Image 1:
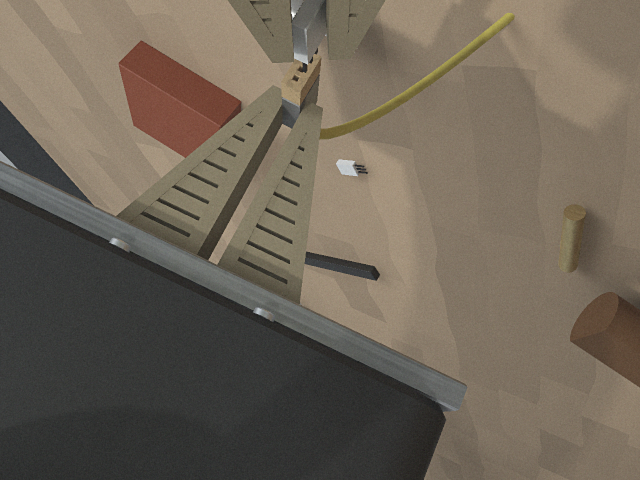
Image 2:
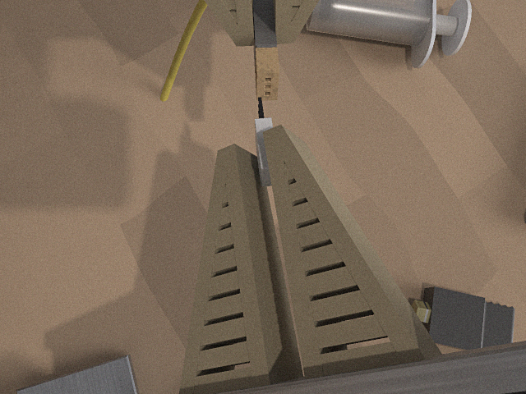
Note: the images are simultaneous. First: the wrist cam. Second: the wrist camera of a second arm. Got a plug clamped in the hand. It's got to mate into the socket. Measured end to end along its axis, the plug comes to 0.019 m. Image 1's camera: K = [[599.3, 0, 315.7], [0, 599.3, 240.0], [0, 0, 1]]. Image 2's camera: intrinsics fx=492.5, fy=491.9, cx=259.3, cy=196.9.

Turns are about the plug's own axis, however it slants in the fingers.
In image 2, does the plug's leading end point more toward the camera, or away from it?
away
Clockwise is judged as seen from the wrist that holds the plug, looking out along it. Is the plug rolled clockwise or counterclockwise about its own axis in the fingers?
clockwise
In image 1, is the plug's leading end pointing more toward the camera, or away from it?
away
